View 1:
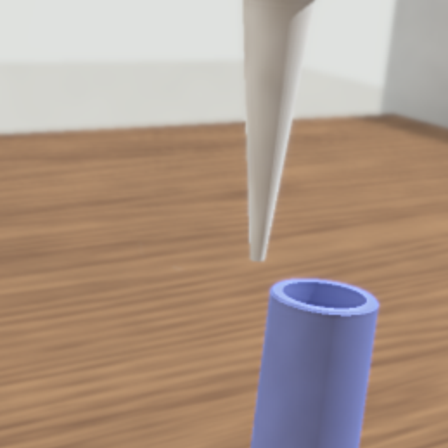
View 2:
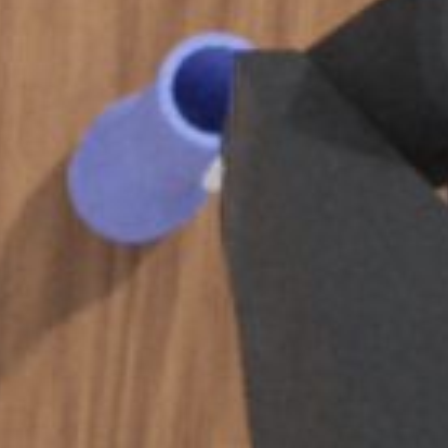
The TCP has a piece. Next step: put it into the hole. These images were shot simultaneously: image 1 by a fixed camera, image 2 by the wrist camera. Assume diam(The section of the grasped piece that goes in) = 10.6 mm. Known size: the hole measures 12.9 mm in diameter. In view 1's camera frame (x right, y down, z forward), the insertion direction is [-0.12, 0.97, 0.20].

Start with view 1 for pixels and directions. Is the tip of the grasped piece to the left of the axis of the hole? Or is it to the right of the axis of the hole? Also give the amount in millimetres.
11 mm left
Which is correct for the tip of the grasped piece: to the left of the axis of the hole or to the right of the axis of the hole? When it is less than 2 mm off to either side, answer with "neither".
left
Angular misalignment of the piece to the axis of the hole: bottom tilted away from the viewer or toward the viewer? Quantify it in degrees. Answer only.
2° away
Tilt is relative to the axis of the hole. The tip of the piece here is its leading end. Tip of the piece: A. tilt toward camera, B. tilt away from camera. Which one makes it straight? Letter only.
A
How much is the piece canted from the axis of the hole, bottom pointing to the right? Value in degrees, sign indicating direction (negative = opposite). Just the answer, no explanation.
2
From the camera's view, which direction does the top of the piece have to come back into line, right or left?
Right
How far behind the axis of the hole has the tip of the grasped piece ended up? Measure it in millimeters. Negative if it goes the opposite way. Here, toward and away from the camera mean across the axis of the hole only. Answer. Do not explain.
-9
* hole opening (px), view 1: (324, 294)
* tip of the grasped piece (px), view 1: (257, 259)
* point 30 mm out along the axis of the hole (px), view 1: (350, 100)
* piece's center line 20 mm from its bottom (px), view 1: (268, 124)
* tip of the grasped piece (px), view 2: (210, 182)
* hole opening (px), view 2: (216, 90)
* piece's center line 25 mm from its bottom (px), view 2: (254, 163)
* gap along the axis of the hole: 7 mm
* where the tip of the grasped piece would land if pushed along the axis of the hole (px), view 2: (200, 189)
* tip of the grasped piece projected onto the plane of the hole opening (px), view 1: (251, 304)
